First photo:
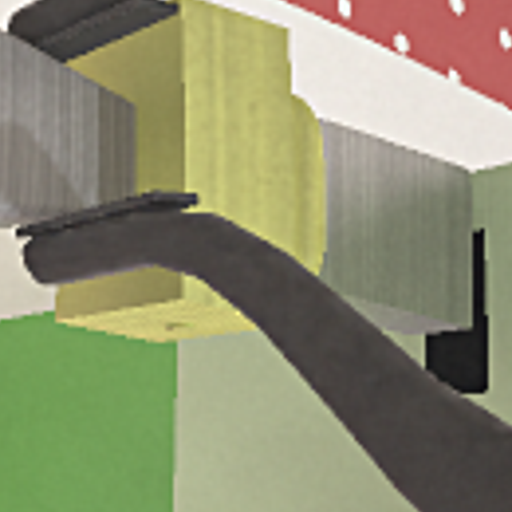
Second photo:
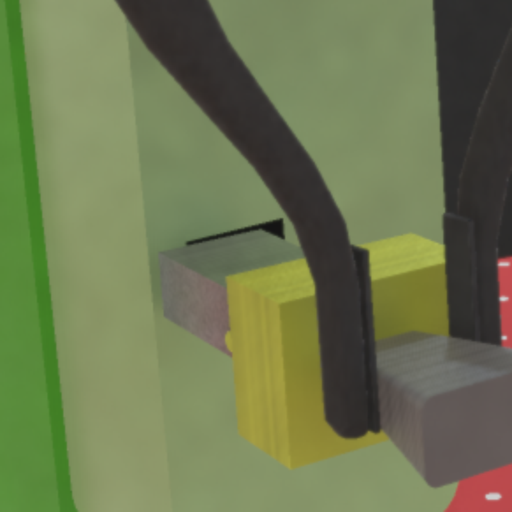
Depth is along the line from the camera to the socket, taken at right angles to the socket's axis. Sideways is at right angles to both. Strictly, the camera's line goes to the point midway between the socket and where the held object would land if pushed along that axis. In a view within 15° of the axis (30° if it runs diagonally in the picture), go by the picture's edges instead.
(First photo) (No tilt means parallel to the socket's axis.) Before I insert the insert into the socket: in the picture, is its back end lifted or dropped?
Lifted
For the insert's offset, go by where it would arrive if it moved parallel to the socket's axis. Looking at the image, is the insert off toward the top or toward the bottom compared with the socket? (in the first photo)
It's off toward the top of the image.
